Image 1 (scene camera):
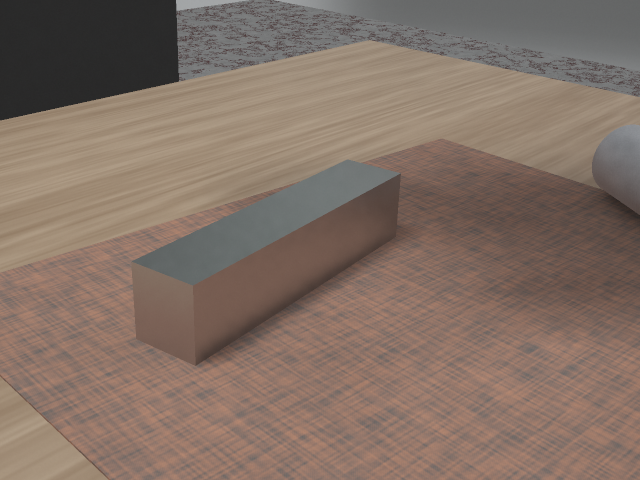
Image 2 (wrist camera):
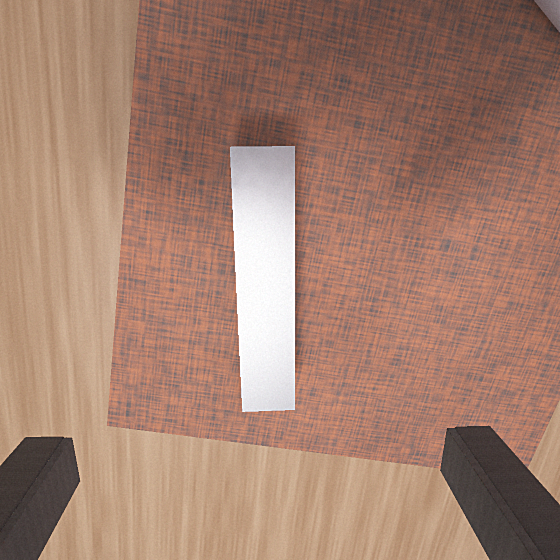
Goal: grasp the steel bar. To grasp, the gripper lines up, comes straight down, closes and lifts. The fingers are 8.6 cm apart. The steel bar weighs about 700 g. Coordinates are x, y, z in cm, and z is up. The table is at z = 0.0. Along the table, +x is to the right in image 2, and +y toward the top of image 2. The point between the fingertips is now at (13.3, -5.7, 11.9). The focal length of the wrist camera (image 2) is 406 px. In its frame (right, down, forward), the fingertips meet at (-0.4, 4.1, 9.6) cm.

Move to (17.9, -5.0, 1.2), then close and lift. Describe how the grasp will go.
A finger hits the steel bar on the way in.

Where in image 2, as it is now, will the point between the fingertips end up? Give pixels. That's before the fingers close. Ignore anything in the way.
(356, 281)

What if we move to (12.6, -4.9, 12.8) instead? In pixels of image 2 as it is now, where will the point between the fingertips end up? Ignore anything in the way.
(226, 455)

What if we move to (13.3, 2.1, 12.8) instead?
(257, 88)

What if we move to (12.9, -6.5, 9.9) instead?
(248, 428)
